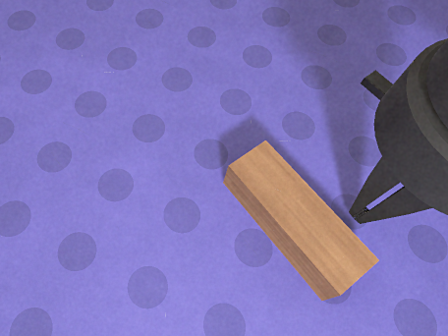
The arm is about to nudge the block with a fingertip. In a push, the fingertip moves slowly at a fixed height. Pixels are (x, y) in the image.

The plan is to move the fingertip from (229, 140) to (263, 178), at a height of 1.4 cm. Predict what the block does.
It slides along with almost no turn.
